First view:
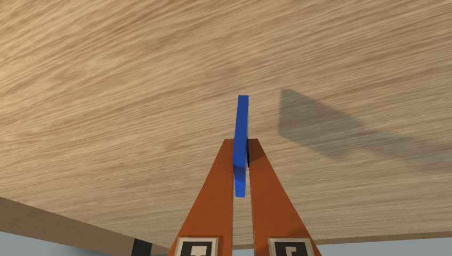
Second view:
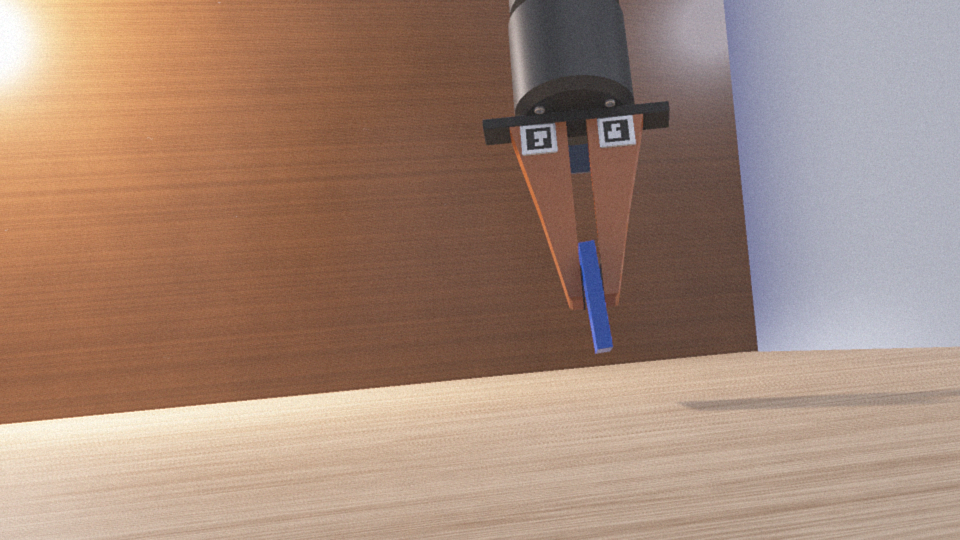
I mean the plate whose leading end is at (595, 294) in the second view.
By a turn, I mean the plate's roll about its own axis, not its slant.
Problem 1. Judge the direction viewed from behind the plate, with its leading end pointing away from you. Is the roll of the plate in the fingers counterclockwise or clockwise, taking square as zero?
Clockwise

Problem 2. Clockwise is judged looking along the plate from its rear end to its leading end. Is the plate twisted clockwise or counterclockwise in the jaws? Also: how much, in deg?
Clockwise, 4.6°

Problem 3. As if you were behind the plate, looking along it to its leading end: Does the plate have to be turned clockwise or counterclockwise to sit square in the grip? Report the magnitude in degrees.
Counterclockwise, 4.6°

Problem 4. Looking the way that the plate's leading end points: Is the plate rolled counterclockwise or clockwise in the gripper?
Clockwise
